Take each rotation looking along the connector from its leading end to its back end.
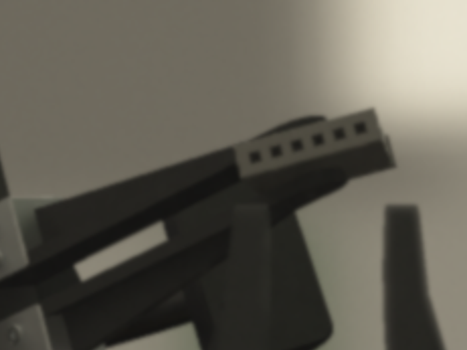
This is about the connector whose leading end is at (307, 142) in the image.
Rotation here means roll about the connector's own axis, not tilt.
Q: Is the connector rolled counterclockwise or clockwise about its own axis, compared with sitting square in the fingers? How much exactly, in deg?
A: 4° clockwise

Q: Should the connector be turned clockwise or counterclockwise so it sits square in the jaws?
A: Counterclockwise
